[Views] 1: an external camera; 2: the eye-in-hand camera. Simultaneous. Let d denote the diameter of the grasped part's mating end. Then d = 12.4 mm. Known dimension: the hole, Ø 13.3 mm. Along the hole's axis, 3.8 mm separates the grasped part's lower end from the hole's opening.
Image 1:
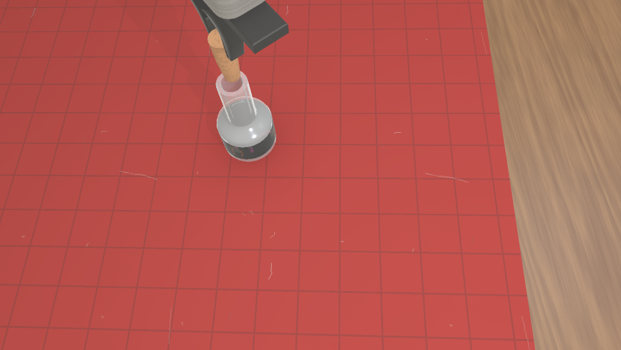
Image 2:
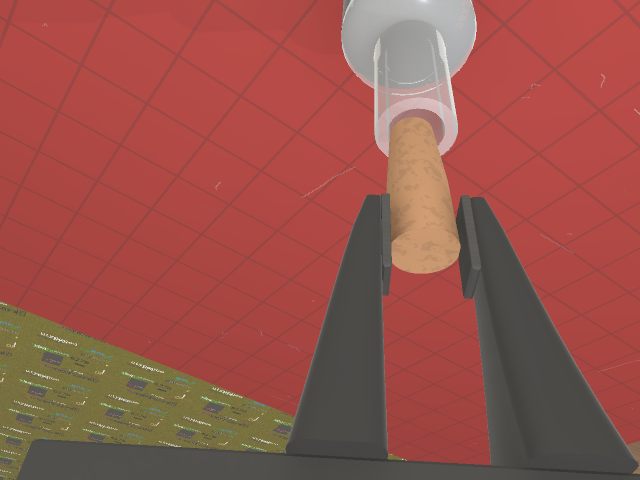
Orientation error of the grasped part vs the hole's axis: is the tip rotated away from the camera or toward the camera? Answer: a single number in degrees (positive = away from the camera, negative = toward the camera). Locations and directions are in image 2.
-1

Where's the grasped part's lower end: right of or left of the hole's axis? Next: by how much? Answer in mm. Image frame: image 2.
1.1 mm left

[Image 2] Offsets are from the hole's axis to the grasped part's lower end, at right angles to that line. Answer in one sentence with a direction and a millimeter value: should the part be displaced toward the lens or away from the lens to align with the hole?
It should be displaced 2.5 mm away from the lens.

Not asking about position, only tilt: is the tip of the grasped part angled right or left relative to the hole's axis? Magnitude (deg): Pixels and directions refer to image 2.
1° left

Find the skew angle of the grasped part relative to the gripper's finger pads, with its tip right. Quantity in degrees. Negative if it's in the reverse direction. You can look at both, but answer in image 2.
-1
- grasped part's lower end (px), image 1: [232, 75]
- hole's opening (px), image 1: [231, 82]
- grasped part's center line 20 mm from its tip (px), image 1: [225, 54]
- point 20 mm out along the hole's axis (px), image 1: [224, 61]
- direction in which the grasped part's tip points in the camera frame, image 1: [0.04, 0.38, 0.92]
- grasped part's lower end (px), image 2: [411, 134]
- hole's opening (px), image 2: [415, 132]
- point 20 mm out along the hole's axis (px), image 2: [420, 191]
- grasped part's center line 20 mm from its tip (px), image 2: [418, 197]
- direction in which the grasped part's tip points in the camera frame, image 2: [0.05, -0.75, 0.66]
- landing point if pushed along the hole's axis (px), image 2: [410, 124]
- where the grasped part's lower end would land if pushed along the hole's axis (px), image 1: [233, 79]

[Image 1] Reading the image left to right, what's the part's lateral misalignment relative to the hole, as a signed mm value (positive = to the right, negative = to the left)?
+1.7 mm
